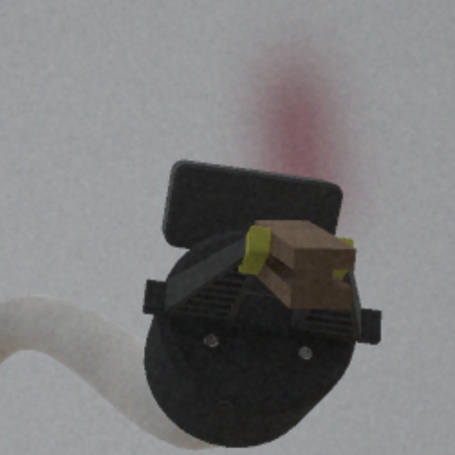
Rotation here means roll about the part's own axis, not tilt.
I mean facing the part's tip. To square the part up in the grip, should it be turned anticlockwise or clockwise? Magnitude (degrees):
6 degrees clockwise

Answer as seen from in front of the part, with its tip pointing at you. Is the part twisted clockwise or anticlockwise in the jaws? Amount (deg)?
6 degrees anticlockwise
